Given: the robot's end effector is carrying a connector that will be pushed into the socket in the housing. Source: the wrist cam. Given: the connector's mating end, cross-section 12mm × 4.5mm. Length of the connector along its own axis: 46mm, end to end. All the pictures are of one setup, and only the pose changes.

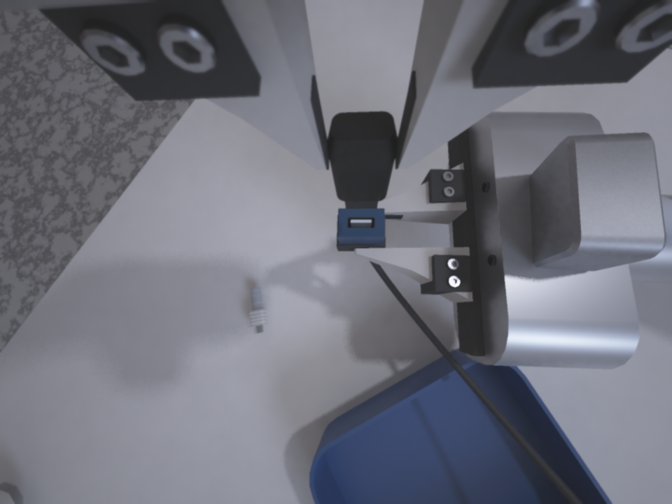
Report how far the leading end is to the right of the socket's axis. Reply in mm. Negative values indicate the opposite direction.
0.0
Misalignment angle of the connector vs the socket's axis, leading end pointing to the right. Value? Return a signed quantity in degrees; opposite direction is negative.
0
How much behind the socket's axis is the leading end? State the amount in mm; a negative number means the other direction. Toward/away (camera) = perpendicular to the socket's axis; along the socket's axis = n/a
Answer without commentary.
0.0
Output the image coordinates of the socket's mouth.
(361, 222)

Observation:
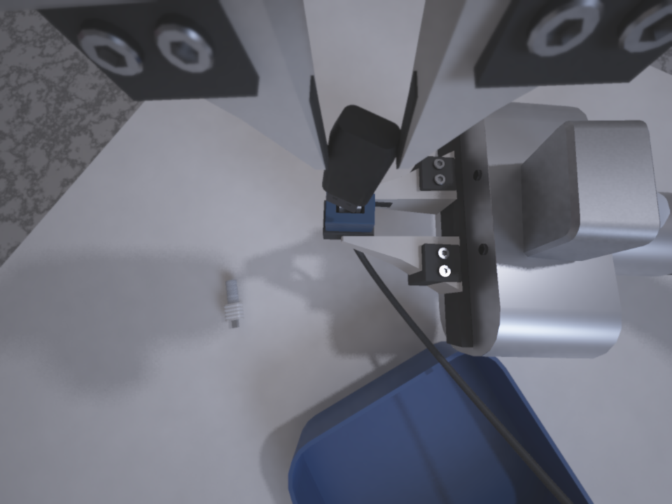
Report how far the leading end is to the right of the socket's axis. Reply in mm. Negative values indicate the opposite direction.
-3.6
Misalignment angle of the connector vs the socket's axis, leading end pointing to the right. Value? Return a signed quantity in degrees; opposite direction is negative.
-6
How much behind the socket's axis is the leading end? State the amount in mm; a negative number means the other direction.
-3.8
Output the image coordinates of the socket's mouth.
(350, 207)

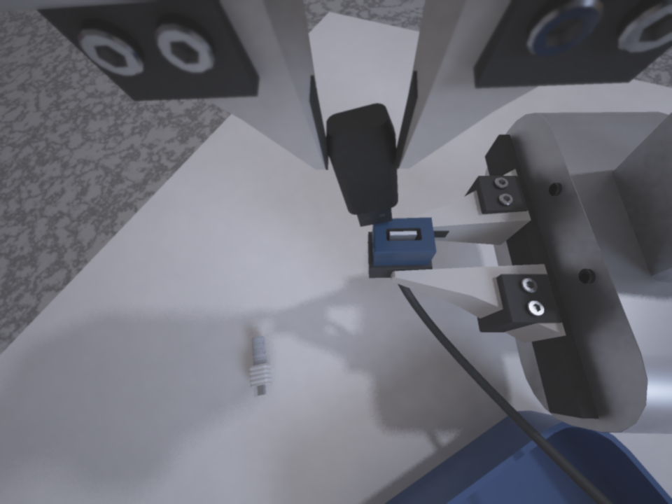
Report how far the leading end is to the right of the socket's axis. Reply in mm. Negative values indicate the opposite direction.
-11.2
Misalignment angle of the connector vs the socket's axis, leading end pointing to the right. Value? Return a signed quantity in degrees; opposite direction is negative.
8
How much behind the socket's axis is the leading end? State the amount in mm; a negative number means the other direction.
3.8
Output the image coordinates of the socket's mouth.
(403, 234)

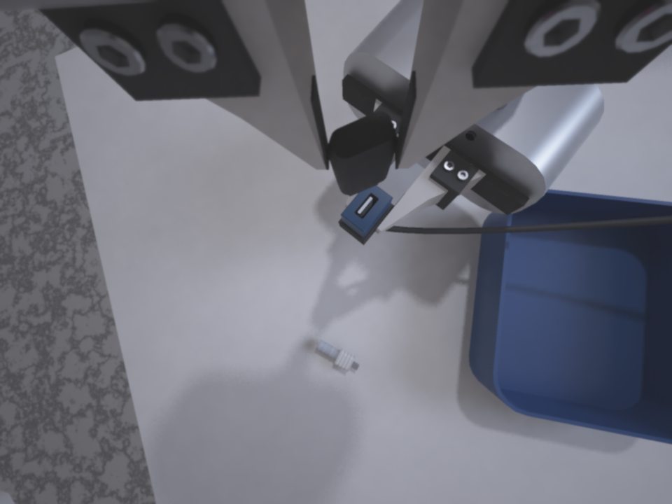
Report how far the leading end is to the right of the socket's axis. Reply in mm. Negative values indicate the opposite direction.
-2.4
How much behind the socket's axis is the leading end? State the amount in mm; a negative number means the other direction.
0.2
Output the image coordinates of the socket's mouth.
(366, 205)

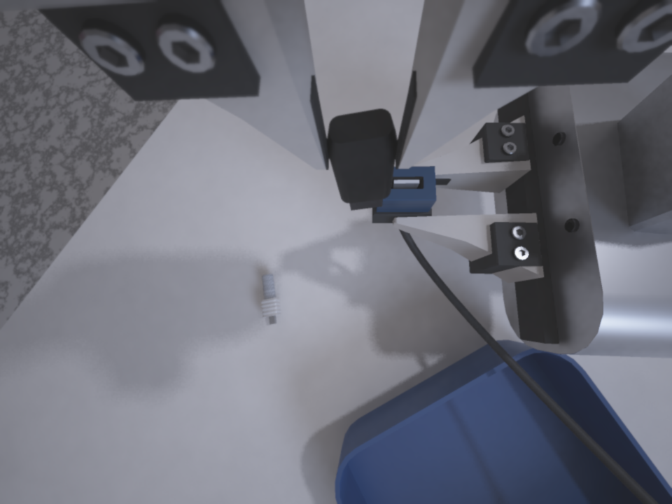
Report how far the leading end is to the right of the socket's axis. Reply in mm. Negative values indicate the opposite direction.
-13.5
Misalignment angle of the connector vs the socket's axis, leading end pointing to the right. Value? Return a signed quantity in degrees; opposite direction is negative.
3
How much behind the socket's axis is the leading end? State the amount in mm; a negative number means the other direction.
-11.5
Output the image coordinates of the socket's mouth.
(406, 182)

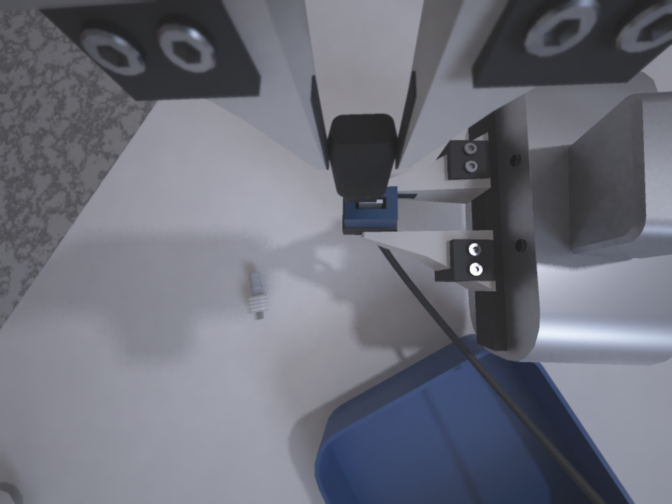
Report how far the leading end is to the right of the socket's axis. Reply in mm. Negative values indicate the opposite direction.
-4.0
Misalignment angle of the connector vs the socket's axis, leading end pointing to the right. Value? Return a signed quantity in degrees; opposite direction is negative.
0
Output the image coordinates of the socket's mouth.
(370, 202)

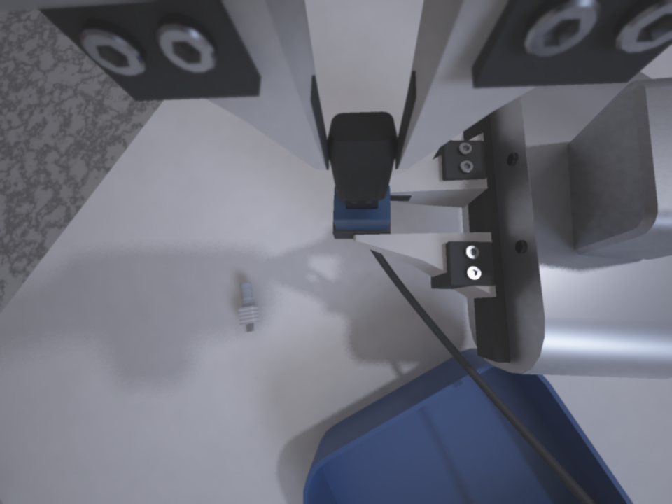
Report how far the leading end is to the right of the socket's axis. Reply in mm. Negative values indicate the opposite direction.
0.0
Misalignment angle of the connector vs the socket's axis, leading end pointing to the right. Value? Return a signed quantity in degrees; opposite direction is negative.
0
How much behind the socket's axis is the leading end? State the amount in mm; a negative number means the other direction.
-0.3
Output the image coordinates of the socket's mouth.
(361, 202)

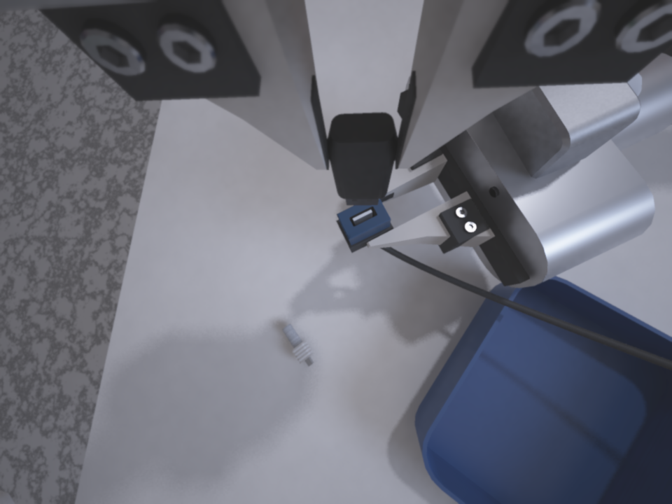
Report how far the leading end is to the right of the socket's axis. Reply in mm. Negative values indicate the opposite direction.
0.5
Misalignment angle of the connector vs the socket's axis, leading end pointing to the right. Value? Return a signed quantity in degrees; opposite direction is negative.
-3
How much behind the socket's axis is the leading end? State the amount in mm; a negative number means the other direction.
-1.6
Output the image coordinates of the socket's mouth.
(363, 216)
